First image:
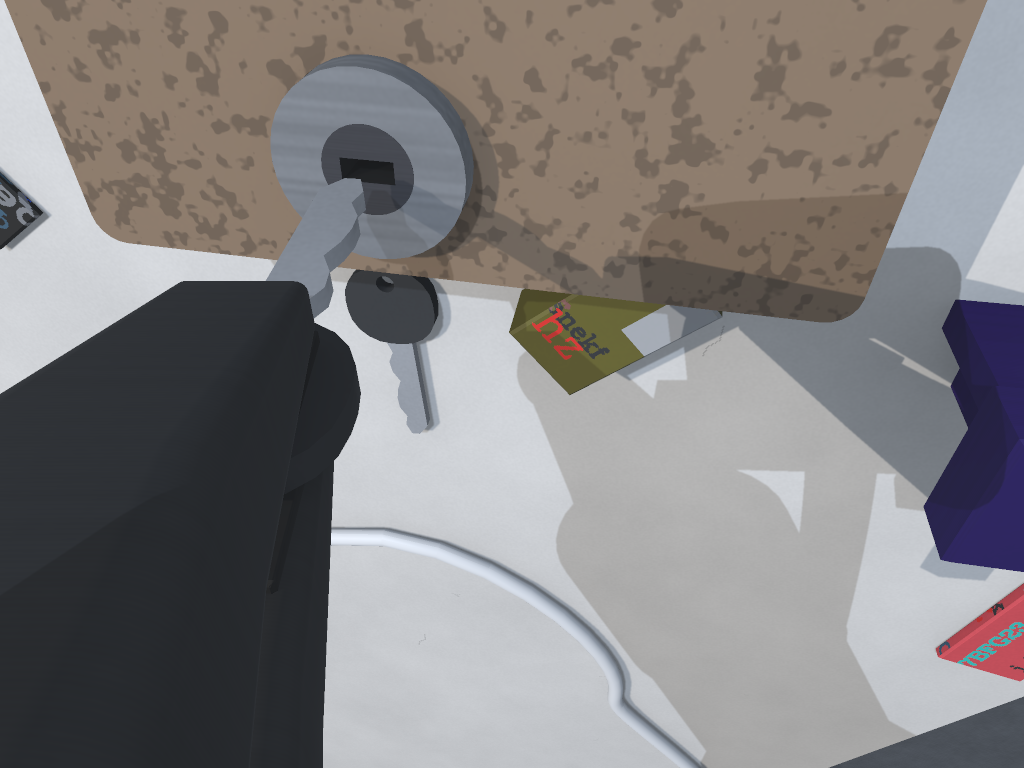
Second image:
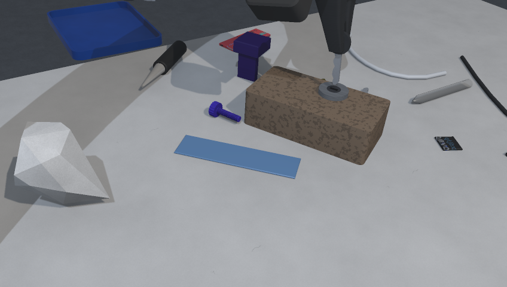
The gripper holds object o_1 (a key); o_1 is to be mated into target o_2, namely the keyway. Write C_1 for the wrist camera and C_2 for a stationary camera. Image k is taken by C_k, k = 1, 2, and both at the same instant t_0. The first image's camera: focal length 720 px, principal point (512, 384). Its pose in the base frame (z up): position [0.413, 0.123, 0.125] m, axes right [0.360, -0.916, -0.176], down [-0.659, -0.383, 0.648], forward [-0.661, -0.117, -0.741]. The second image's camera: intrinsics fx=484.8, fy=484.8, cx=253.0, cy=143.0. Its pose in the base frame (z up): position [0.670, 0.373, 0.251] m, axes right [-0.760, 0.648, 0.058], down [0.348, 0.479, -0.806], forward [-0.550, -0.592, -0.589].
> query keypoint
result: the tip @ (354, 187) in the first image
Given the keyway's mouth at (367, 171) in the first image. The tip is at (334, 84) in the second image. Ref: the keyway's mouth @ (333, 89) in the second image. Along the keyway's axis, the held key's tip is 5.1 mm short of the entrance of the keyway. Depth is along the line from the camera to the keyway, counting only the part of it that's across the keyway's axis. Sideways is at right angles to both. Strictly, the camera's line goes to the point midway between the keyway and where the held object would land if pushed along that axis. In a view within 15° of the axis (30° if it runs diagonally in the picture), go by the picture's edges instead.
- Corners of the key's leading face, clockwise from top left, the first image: (344, 178), (360, 179), (363, 197), (347, 196)
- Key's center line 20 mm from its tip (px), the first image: (306, 279)
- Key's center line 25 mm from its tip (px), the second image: (337, 57)
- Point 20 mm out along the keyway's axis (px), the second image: (337, 68)
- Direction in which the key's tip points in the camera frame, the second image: [-0.01, 0.85, 0.53]
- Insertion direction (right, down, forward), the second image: [-0.06, 0.81, 0.59]
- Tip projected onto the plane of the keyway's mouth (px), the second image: (333, 89)
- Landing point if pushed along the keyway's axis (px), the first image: (367, 170)
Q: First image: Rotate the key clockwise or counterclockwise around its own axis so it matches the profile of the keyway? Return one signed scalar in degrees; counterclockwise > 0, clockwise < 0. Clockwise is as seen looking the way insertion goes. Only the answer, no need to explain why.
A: 0
